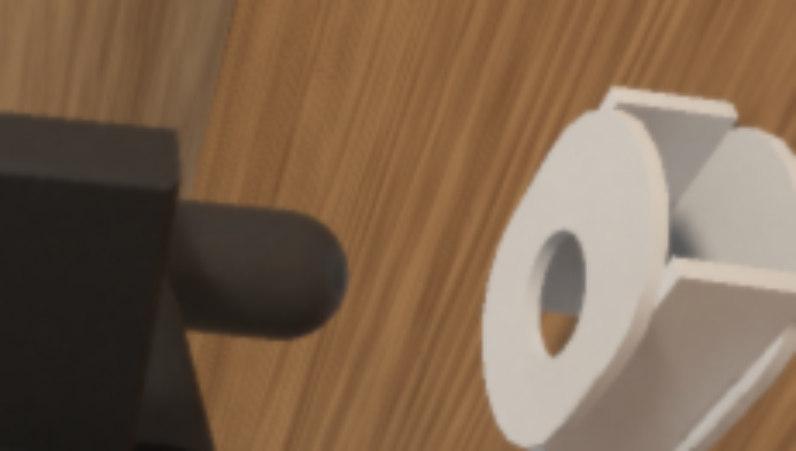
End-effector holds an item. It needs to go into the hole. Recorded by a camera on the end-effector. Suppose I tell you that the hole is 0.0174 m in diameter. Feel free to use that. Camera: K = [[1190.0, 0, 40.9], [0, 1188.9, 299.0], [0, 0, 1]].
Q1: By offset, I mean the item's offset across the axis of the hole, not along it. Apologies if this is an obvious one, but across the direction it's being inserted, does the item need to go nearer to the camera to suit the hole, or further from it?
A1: further
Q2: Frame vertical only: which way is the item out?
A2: Toward the bottom
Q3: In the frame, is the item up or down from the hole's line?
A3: It's down from the line in the frame.
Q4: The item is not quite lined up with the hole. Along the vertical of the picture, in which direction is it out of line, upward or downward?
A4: Downward
